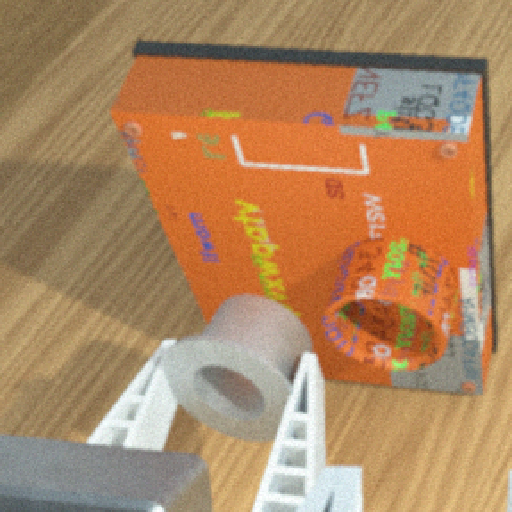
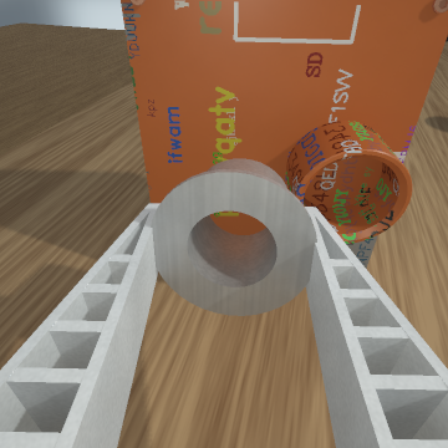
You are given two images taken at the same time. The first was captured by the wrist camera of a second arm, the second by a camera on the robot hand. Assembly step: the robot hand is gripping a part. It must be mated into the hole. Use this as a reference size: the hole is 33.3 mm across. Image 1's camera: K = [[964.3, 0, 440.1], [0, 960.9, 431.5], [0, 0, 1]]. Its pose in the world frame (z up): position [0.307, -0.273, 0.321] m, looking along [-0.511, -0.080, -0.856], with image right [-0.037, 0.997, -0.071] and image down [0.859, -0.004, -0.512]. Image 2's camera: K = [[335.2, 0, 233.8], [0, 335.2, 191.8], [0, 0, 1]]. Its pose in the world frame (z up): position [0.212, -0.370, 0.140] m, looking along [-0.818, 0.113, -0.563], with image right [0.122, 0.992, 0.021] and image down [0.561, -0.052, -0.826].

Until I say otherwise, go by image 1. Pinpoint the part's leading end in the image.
(264, 333)
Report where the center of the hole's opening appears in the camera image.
(384, 335)
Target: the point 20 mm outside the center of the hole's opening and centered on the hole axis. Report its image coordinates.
(371, 386)
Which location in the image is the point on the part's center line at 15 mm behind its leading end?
(245, 365)
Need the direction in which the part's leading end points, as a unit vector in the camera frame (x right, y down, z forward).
[0.28, -0.73, 0.62]
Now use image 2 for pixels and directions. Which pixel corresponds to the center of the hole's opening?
(352, 201)
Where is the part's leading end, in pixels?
(241, 205)
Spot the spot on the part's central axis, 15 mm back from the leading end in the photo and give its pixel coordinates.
(236, 227)
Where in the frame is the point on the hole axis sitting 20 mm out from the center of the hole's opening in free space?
(370, 240)
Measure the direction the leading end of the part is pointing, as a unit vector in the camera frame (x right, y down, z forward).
[0.11, -0.41, 0.91]
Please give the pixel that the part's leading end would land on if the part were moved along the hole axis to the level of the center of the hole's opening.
(241, 197)
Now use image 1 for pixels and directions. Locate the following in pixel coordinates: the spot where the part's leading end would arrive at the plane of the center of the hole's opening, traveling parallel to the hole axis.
(268, 323)
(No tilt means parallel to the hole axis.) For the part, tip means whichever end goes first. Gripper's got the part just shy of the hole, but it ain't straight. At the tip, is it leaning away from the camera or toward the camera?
Away
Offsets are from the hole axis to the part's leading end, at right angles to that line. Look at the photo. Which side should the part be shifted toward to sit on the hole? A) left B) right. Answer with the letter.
B
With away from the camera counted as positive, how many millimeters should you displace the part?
-12.1 mm
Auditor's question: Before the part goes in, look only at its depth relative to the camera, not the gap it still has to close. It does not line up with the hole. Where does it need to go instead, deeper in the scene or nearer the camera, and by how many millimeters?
Nearer the camera, 12.1 mm
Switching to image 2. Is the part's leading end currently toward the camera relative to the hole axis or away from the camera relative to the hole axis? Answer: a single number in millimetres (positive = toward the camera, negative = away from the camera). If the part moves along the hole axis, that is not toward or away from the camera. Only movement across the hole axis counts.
+12.9
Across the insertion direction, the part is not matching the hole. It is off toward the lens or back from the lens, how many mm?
Toward the lens, 12.9 mm.
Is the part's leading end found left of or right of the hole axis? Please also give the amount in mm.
Left, 36.7 mm
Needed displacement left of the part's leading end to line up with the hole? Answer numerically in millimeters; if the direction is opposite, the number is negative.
-36.7
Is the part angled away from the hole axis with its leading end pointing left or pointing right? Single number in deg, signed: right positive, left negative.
+2.8
